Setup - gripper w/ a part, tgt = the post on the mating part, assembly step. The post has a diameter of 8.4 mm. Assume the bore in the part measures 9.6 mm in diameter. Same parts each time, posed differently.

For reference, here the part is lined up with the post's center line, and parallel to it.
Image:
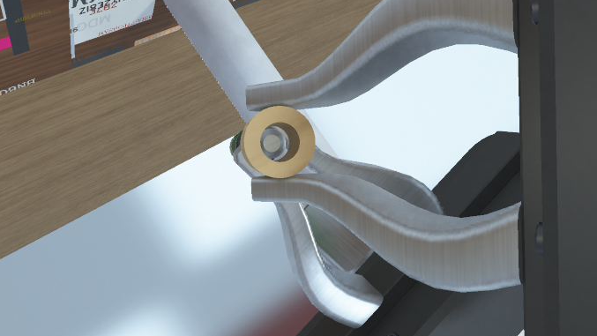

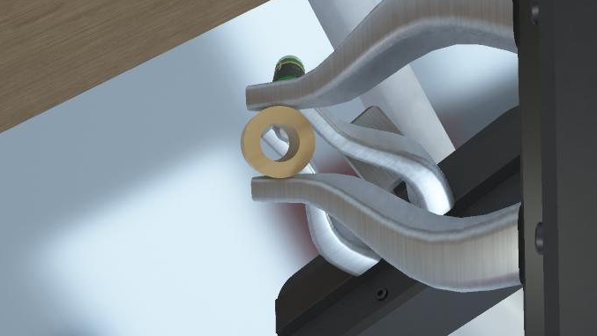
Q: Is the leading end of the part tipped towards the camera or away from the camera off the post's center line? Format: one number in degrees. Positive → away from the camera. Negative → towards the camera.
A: 19
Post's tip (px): (287, 130)
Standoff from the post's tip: 1.4 cm

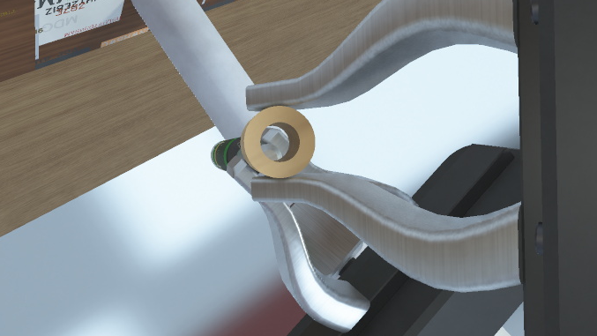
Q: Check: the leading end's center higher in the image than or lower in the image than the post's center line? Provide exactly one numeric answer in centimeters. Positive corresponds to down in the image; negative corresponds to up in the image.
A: -0.4
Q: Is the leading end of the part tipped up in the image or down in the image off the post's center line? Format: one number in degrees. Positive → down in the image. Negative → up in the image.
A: 0
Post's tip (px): (269, 158)
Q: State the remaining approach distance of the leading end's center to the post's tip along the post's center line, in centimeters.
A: Unclear when looking along the axis: about 0 to 0.9 cm. A side view would settle it.

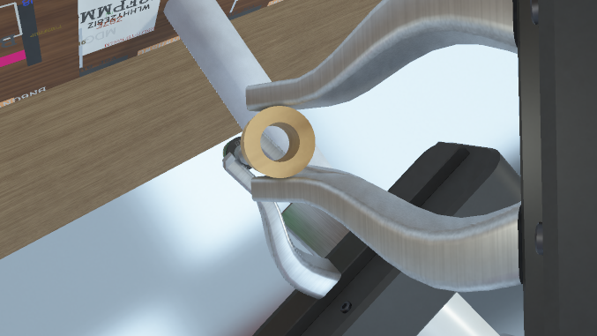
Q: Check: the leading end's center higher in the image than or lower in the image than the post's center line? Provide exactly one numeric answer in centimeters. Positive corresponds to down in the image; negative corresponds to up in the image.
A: -0.3
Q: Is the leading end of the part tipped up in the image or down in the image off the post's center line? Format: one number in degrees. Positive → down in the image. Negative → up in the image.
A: 0
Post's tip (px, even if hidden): (250, 153)
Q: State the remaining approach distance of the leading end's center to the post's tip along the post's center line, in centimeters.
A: Unclear when looking along the axis: about 2.7 to 4.5 cm. A side view would settle it.

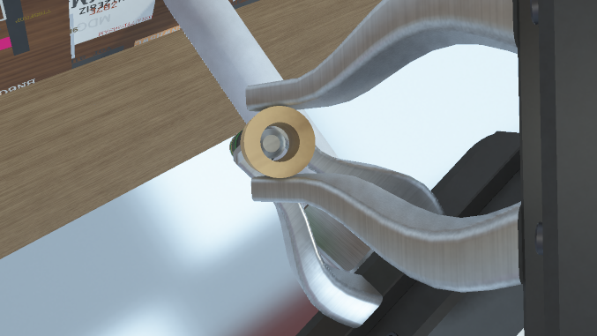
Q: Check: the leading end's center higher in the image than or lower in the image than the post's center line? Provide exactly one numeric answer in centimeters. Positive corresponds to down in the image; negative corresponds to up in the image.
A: 0.0
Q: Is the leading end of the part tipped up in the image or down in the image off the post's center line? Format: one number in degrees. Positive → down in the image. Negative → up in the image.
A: 0
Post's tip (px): (271, 143)
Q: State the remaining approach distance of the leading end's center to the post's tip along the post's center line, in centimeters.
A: Unclear when looking along the axis: about 0 to 0.3 cm. A side view would settle it.

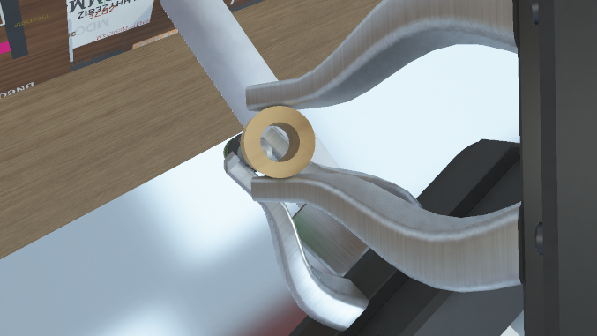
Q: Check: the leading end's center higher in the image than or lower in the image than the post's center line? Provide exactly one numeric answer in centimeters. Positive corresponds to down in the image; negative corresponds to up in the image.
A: -0.3
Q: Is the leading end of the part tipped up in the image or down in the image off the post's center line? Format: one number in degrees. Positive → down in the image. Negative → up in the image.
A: 0
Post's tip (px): (258, 153)
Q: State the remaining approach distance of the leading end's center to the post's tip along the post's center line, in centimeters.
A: Unclear when looking along the axis: about 0 to 0.9 cm. A side view would settle it.

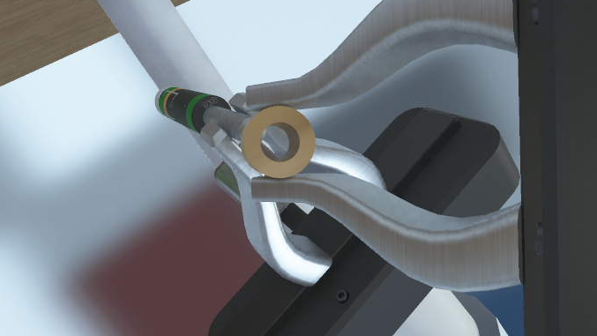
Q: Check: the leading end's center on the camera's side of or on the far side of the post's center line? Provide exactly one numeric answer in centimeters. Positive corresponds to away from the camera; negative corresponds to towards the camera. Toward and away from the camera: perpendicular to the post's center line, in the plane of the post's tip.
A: 0.2
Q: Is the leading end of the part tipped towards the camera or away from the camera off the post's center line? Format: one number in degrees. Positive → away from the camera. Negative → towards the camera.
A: 19
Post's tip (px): (255, 132)
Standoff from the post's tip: 0.9 cm

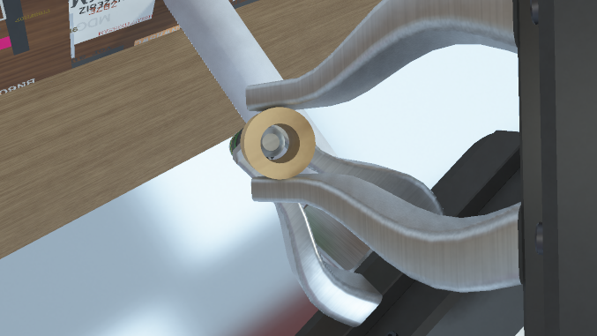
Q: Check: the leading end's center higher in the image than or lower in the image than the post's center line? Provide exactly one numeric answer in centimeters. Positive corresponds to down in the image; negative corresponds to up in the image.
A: 0.0
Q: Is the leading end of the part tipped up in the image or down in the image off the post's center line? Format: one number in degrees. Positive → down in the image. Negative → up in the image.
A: -2
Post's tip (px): (270, 142)
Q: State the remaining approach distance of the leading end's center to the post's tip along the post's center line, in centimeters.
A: Unclear when looking along the axis: about 0 to 0.3 cm. A side view would settle it.
